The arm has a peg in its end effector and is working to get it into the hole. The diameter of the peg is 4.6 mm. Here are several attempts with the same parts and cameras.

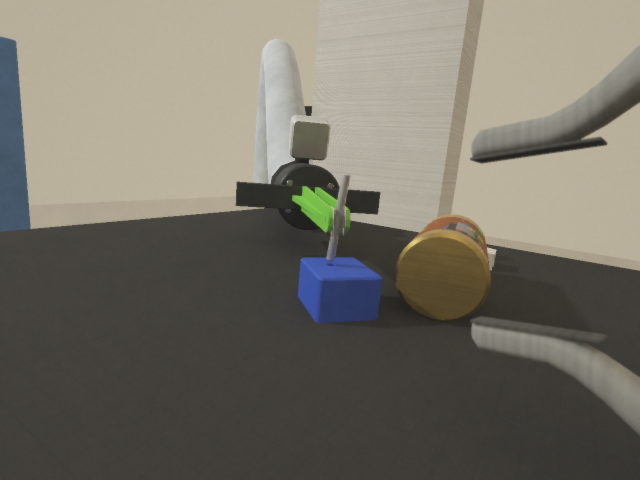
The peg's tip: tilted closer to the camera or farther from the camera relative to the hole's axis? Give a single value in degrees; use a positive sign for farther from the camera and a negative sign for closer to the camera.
1

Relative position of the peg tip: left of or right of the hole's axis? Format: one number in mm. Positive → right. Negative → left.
-1.2

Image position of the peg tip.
[330, 260]

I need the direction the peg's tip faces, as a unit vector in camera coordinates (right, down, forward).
[-0.17, 0.96, 0.23]

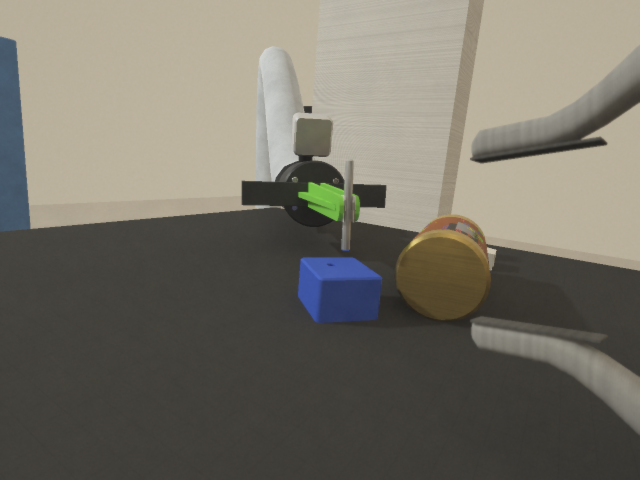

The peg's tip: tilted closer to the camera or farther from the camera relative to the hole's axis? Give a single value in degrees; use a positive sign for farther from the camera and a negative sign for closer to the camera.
-1

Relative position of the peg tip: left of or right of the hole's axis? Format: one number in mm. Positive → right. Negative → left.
6.8

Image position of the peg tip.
[345, 250]

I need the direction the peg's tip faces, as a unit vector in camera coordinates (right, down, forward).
[-0.03, 0.98, 0.18]
